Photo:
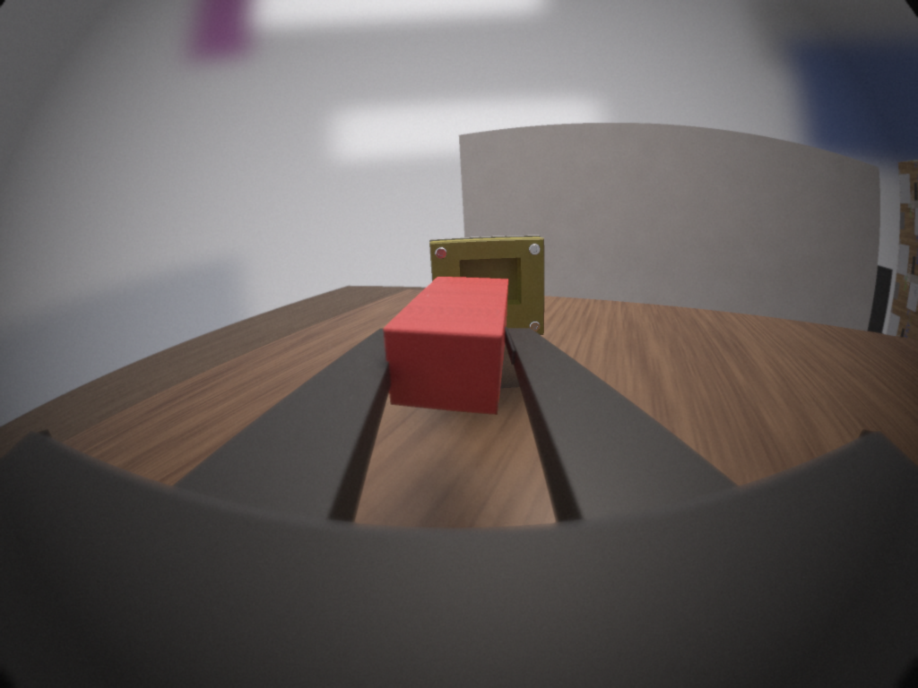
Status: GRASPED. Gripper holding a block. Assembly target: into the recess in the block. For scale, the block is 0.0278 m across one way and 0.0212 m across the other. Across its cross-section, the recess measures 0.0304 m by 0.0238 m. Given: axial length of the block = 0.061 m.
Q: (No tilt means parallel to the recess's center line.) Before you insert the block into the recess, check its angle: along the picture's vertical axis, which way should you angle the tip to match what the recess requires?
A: Down
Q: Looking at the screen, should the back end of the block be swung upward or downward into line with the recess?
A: upward
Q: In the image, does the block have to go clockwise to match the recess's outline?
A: No.
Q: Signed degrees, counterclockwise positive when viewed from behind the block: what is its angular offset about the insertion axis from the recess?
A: -3
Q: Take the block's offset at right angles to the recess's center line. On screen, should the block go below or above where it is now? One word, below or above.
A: above
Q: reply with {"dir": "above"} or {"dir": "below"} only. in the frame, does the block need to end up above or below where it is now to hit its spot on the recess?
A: {"dir": "above"}
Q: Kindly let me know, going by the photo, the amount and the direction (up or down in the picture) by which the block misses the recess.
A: Down, 2.6 mm
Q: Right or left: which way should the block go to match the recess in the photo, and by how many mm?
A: Right, 10.8 mm
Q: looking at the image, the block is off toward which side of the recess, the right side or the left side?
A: the left side
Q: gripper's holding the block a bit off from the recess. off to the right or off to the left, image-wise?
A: to the left
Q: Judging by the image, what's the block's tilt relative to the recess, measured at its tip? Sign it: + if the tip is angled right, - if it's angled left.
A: 9°
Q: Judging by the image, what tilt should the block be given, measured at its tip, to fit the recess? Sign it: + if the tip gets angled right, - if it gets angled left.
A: -9°
